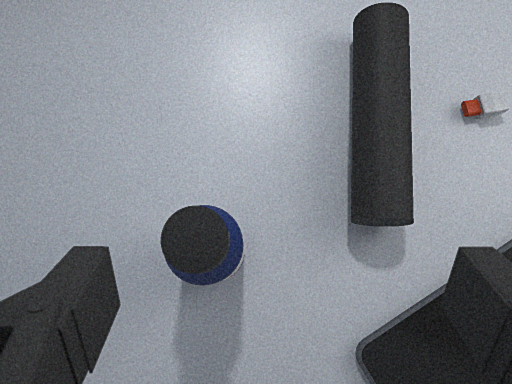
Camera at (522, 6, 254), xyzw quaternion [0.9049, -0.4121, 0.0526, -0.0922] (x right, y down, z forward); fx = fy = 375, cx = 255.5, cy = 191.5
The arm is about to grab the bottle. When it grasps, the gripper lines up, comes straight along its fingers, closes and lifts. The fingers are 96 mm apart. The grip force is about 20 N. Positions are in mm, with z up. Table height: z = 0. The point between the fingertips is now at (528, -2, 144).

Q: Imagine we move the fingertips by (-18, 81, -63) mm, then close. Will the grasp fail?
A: Yes
